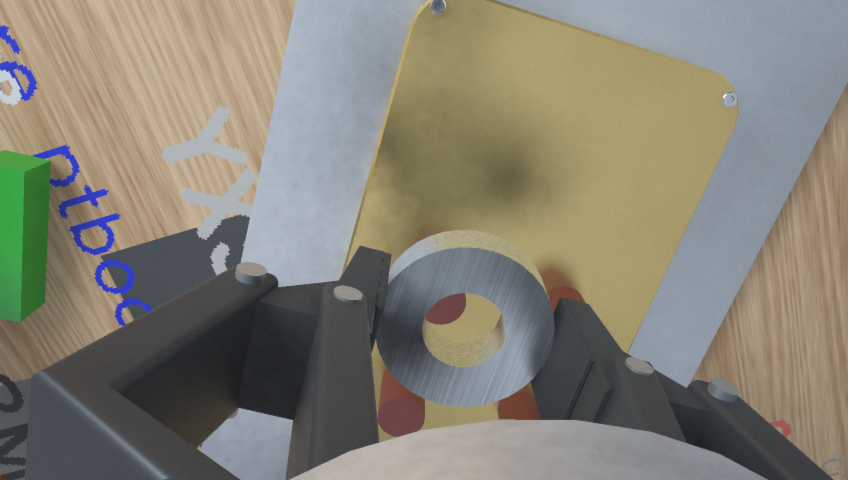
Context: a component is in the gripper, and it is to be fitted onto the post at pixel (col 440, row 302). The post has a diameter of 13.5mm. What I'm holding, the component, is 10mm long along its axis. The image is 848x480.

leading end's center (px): [462, 307]
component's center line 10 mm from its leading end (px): [464, 330]
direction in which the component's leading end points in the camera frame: [0.03, -0.35, 0.94]
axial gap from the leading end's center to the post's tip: 30 mm
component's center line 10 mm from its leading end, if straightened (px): [465, 330]
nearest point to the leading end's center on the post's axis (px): [444, 362]
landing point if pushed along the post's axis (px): [456, 255]
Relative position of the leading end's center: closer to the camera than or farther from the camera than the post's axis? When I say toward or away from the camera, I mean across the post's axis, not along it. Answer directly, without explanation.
closer
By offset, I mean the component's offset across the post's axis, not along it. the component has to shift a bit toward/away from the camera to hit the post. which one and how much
away, 13 mm
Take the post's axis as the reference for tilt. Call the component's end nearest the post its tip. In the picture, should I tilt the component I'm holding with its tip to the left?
Yes
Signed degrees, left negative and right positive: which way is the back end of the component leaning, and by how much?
-2°
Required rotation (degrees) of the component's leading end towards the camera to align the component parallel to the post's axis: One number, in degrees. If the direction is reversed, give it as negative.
1
